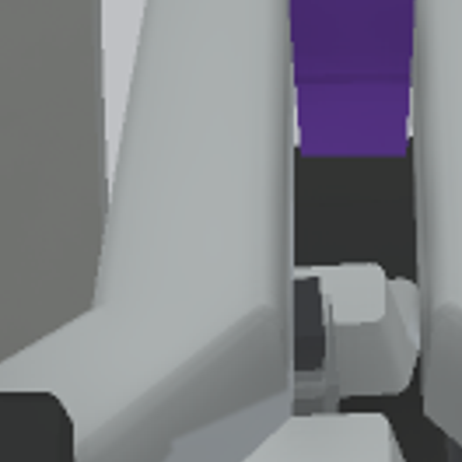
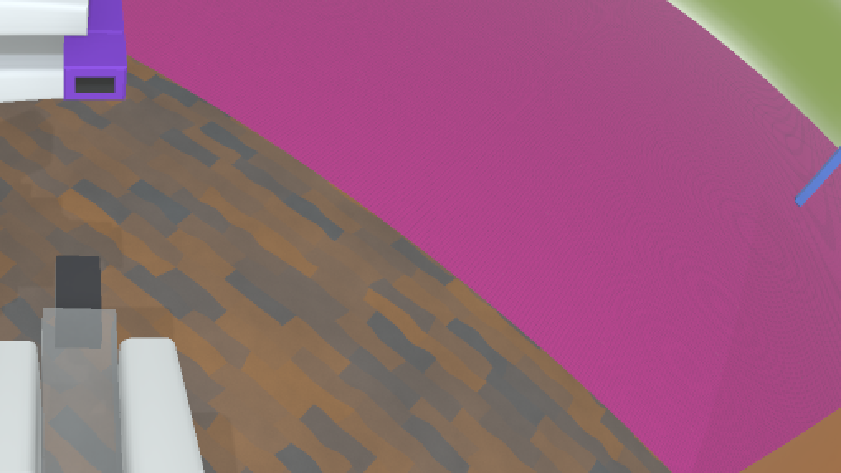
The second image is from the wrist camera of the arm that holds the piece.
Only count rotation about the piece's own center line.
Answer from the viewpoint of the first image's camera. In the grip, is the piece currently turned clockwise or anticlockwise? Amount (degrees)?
anticlockwise, 5°
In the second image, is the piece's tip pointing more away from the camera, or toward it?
away
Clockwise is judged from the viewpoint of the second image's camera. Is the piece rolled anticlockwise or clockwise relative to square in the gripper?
clockwise
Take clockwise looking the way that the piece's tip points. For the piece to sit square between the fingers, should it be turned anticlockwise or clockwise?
anticlockwise
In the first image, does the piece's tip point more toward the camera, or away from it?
toward
